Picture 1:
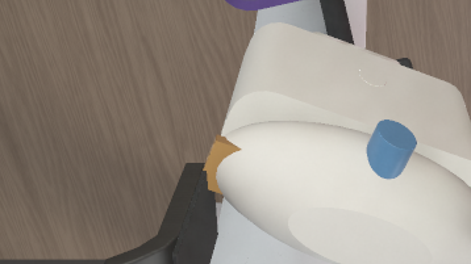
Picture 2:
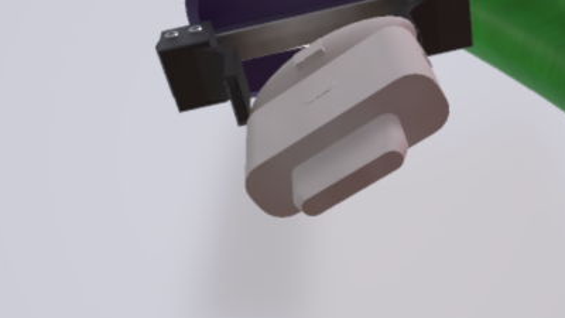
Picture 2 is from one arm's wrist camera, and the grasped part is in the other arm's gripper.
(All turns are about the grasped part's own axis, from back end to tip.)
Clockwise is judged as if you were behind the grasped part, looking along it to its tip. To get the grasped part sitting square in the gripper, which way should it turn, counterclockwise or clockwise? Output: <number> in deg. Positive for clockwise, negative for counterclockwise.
-23
